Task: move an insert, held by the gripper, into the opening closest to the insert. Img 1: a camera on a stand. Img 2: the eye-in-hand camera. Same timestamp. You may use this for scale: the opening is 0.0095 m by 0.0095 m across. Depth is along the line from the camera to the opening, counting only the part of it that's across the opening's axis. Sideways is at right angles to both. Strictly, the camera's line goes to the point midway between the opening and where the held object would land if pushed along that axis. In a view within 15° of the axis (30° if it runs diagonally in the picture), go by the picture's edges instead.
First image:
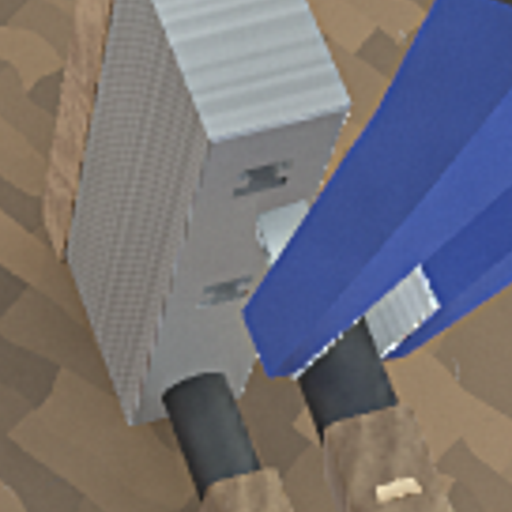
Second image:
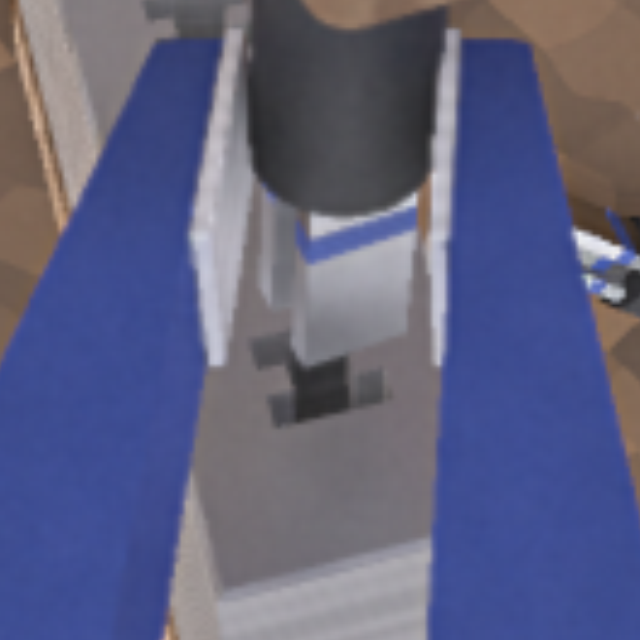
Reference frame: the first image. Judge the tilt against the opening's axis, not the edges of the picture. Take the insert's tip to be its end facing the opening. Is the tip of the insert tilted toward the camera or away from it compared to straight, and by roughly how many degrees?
Away from the camera, 5°
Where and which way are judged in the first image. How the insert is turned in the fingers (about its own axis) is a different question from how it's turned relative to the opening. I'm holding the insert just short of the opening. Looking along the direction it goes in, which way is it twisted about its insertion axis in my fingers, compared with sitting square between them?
Counterclockwise
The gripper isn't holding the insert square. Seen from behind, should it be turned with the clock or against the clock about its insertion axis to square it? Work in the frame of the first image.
It should be turned with the clock.
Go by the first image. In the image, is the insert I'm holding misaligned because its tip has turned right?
Yes
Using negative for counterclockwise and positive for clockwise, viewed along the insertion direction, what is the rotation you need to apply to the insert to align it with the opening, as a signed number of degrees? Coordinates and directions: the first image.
+10°
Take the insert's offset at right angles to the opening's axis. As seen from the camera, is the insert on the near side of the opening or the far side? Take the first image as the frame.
near
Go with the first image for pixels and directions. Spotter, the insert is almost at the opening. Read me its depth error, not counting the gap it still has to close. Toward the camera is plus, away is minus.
+2.6 mm
